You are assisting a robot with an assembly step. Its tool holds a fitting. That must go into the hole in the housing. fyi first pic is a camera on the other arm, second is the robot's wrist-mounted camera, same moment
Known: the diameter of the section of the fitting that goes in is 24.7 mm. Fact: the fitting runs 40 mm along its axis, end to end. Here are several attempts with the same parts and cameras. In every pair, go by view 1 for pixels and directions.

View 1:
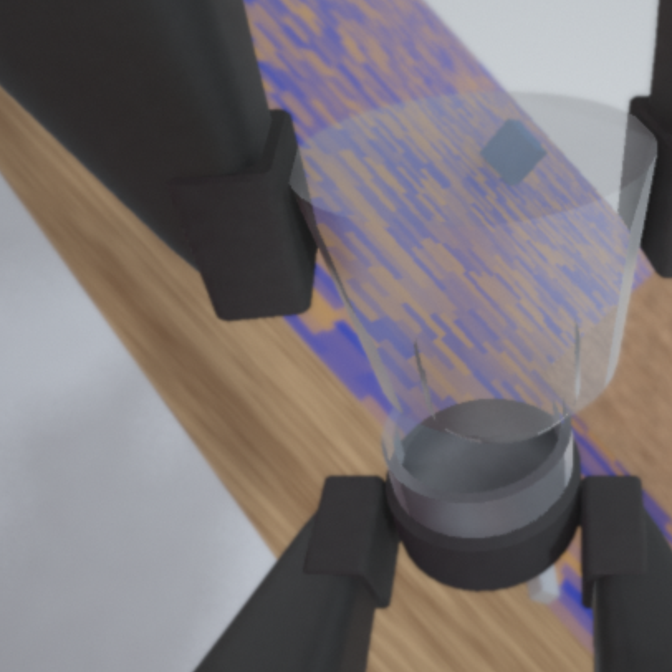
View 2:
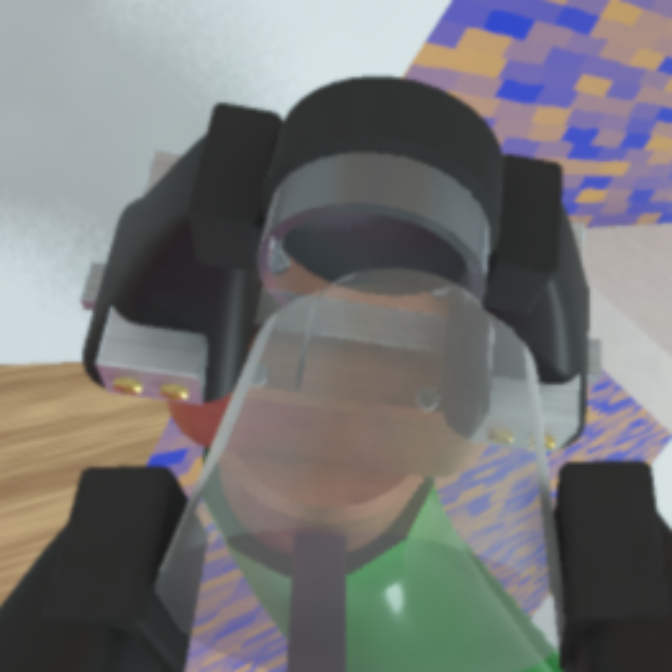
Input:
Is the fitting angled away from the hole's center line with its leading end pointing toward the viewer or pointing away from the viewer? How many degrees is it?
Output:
2 degrees toward

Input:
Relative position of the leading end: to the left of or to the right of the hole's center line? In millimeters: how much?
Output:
5 mm right
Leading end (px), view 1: (503, 390)
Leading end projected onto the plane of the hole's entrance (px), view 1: (507, 422)

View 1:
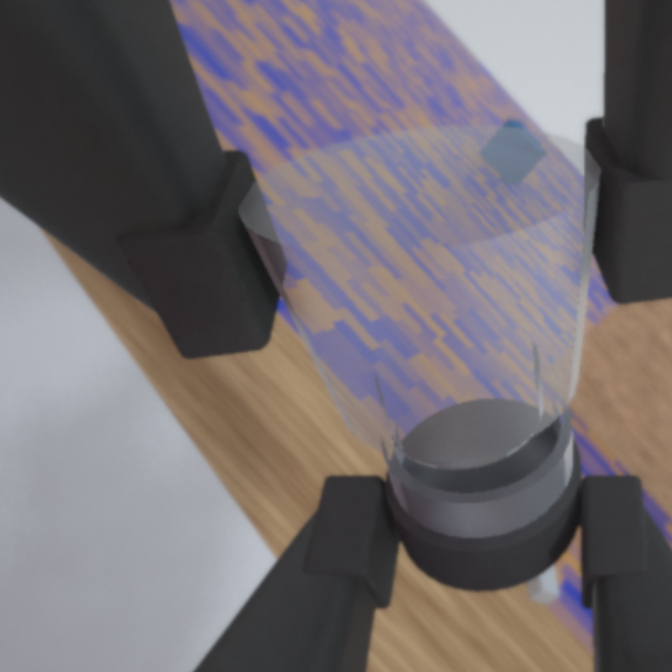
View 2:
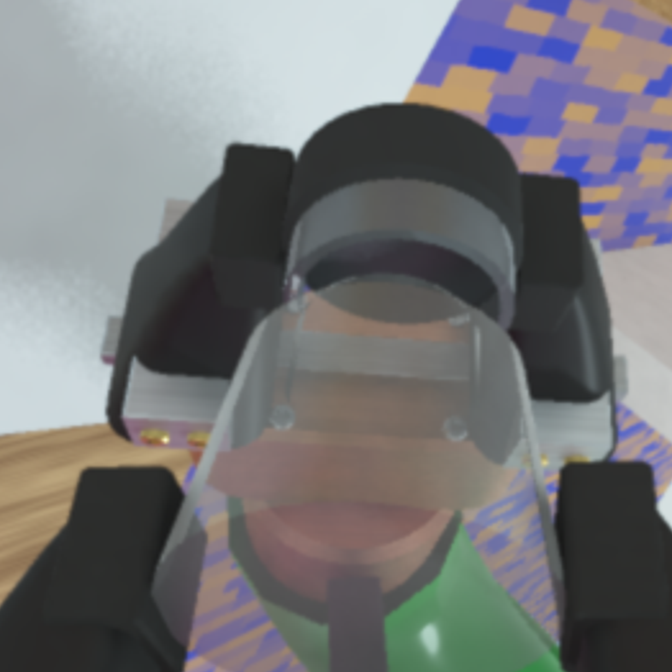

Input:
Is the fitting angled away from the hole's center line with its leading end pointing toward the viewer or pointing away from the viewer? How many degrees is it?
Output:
5 degrees toward

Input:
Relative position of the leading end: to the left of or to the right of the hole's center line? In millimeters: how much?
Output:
1 mm left
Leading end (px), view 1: (467, 417)
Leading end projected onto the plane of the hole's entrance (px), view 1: (470, 433)

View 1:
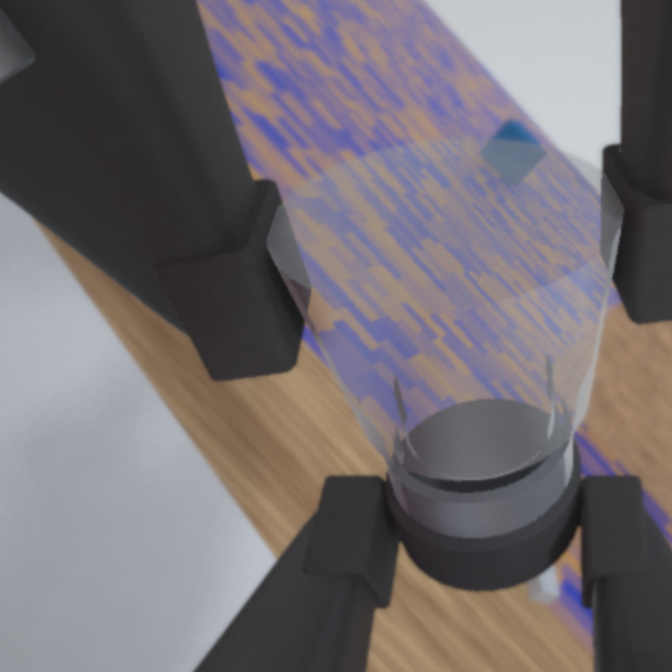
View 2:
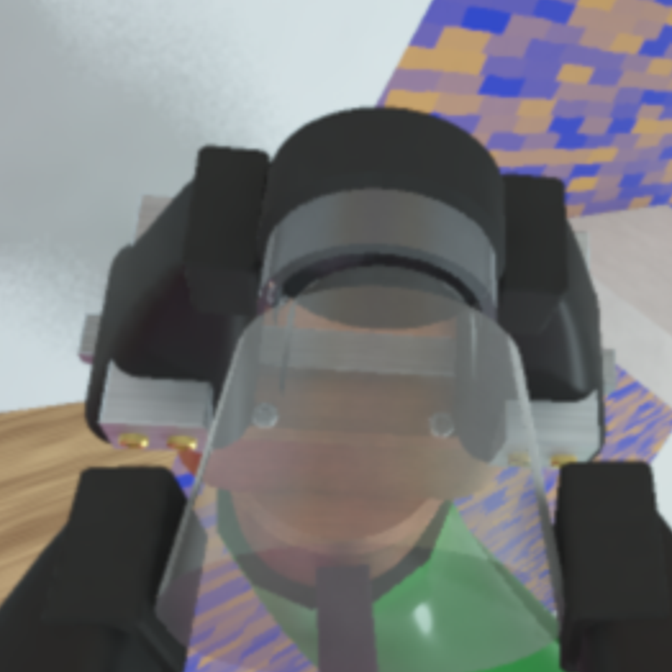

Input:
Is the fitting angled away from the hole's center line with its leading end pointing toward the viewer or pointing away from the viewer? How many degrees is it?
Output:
0 degrees

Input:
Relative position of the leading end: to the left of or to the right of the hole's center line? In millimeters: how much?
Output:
1 mm right
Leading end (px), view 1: (481, 424)
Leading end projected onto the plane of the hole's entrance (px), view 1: (481, 425)
